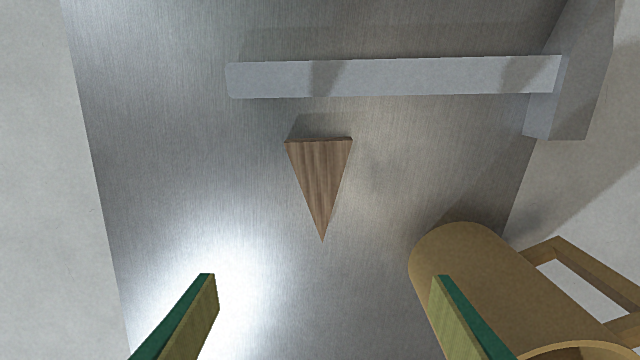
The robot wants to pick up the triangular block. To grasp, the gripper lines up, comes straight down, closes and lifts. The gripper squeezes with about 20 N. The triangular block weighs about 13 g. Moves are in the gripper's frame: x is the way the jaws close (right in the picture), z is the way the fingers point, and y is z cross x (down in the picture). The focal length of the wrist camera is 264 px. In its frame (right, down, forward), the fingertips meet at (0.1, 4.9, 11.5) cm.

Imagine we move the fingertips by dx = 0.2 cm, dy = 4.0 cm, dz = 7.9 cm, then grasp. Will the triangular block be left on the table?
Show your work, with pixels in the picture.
Open fingertips: (265, 258) and (385, 259)
Their height above the table: 0.6 cm
Way in: clear.
Between the pads: nothing. They close 0.9 cm to the side of it.
Answer: Yes

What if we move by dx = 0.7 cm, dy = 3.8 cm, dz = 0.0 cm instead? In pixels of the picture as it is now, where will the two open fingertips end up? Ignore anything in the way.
(242, 354) and (432, 356)

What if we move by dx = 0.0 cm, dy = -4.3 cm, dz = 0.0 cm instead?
(204, 201) and (444, 202)
